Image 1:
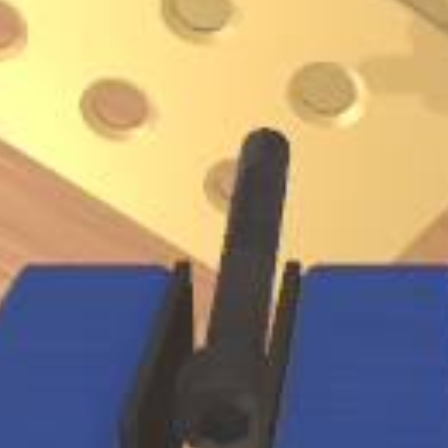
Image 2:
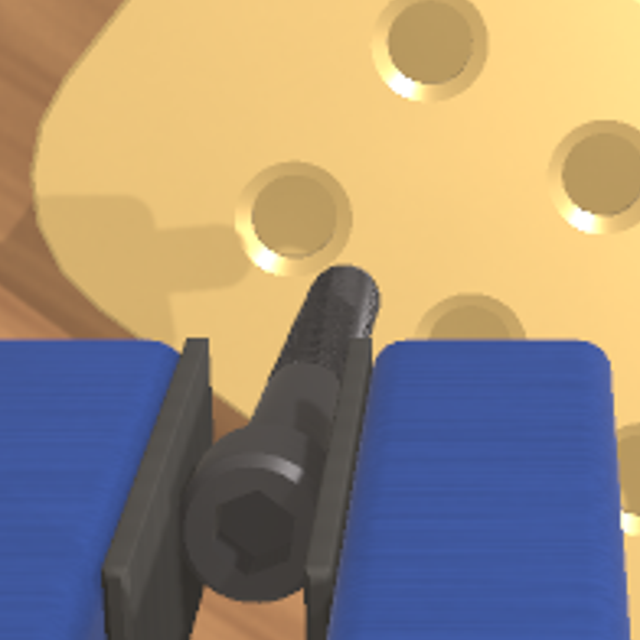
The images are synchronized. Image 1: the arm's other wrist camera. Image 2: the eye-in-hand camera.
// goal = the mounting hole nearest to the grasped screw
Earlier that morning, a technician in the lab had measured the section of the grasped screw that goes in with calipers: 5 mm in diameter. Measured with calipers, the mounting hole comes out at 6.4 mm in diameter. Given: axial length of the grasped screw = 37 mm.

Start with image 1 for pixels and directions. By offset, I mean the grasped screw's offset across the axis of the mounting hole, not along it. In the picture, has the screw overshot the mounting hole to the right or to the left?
It has overshot to the left.
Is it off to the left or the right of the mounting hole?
left
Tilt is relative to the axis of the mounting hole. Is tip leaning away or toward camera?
away
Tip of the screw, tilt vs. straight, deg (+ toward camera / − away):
-4°
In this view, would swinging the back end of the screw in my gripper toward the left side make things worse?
No
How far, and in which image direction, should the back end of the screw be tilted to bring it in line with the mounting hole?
4° to the left
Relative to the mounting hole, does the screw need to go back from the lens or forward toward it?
Back from the lens, 1.4 mm.
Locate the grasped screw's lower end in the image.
(266, 147)
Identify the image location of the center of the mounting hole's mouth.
(327, 95)
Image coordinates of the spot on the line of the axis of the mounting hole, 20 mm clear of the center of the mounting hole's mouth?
(302, 211)
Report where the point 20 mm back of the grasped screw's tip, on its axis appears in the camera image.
(246, 276)
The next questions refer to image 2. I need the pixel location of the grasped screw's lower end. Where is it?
(345, 297)
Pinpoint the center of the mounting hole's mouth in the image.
(293, 219)
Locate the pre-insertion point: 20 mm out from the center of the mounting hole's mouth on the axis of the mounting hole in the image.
(271, 287)
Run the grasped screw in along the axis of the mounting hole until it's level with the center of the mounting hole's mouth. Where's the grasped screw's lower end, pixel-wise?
(353, 250)
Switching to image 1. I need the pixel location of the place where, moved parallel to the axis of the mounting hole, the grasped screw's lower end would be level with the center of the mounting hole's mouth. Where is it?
(286, 74)
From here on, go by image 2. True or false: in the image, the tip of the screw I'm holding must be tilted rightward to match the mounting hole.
False
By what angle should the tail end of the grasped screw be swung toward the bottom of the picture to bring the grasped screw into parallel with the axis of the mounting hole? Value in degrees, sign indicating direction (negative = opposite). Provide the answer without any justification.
-3
